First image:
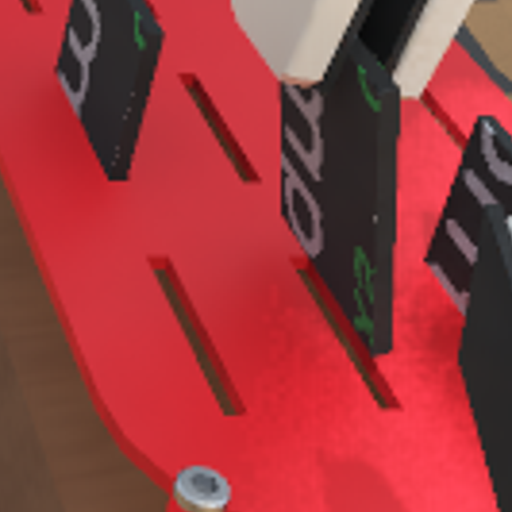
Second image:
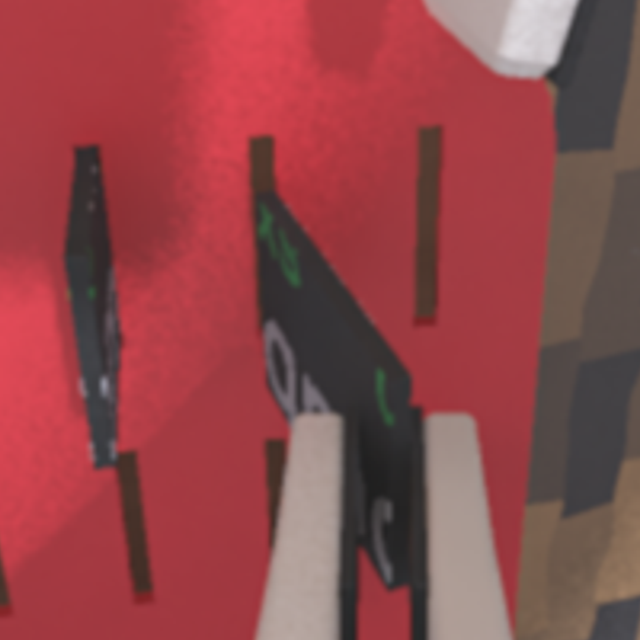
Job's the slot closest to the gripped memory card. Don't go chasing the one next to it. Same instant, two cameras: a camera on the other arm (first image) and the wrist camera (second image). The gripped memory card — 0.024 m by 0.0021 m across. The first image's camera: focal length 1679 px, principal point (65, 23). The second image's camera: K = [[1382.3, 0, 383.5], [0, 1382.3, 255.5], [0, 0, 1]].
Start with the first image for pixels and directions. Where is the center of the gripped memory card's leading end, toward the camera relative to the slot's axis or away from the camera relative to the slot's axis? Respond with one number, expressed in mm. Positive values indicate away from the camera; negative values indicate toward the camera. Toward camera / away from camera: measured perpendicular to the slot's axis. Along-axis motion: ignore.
+3.5
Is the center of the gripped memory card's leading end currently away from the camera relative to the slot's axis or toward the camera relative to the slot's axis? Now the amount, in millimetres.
Away, 3.5 mm
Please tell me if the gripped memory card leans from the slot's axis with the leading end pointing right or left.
Right
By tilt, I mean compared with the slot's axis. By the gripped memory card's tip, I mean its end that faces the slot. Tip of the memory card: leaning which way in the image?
Right
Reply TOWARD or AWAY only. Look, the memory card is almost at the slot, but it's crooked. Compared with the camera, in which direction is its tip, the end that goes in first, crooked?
AWAY
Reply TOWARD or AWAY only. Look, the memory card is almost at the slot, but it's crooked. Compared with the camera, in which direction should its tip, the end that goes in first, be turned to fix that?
TOWARD
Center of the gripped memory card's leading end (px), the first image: (333, 281)
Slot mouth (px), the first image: (342, 328)
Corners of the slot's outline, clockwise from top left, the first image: (287, 256), (309, 256), (404, 409), (380, 410)
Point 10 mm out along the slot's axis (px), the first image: (370, 251)
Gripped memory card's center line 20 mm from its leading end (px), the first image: (335, 126)
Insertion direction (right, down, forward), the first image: [-0.20, 0.87, 0.46]
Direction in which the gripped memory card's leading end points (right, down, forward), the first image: [0.08, 0.85, 0.53]
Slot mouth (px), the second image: (265, 241)
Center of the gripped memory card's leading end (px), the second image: (270, 291)
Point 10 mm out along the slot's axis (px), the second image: (272, 297)
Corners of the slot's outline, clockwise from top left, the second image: (247, 135), (274, 134), (282, 336), (258, 338)
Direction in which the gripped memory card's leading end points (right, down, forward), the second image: [-0.41, -0.51, 0.76]
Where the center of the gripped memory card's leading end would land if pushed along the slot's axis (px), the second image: (268, 275)
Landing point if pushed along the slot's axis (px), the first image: (326, 302)
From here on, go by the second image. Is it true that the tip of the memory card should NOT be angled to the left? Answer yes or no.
yes
